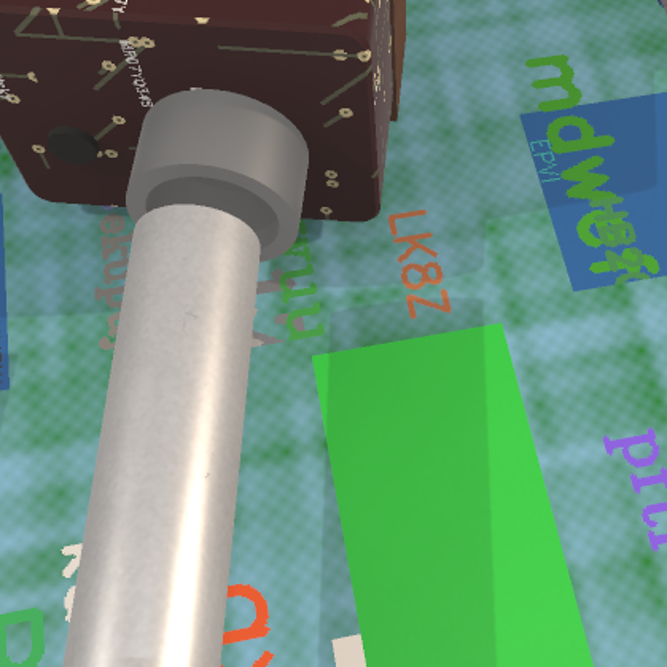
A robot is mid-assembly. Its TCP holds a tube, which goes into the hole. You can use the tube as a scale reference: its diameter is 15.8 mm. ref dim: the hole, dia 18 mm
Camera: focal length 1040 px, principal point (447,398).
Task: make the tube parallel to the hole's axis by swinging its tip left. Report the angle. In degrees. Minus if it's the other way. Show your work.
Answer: Tip at (197,242)
50 mm back along its center line: (147,631)
If it were straight, that would be at (121,632)
The difference has a component of 25.7 px right
At about 9.67 px/mm, that's 25.7 / 9.67 = 2.7 mm
Its back end leans asin(2.7 / 50) = 3° that way, so its tip points left
So: -3
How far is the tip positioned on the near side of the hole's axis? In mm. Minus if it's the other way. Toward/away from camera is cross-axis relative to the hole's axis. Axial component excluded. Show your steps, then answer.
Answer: Tip at (197,242), hole at (213,218)
Gap along the axis ≈ 7.4 mm
Pushed straight in, it lands at (207,195)
Its miss has a component of 20.9 px to the near side
Scale that way ≈ 4.23 px/mm
Offset = 20.9 / 4.23 = 4.9 mm
So: 4.9
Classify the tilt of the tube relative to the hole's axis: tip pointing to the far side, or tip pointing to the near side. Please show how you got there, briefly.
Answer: Tip at (197,242)
50 mm back along its center line: (147,631)
If it were straight, that would be at (121,632)
The difference has a component of 3.3 px to the near side
At about 1.9 px/mm, that's 3.3 / 1.9 = 1.7 mm
Its back end leans asin(1.7 / 50) = 2° that way, so its tip points to the far side
So: Far side
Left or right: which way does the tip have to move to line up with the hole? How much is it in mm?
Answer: 1.3 mm right
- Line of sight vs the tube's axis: 56°
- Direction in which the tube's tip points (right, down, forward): [0.00, -0.90, 0.45]
